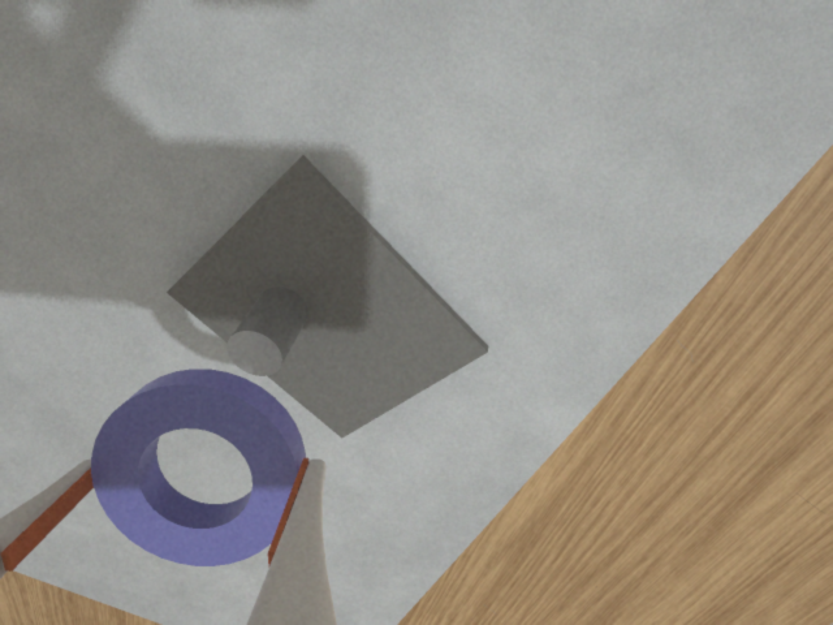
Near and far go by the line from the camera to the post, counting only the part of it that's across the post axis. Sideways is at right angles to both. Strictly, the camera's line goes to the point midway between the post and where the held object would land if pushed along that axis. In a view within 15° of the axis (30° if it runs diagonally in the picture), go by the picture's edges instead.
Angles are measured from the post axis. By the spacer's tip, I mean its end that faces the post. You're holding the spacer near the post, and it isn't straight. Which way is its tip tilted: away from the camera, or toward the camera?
away

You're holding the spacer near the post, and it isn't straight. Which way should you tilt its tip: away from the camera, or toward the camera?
toward

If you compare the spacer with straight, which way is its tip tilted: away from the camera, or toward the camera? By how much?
Away from the camera, 20 degrees

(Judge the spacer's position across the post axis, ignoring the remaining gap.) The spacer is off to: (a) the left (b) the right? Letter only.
b

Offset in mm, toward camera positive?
-1 mm

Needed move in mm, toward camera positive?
1 mm

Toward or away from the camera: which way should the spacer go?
Toward the camera
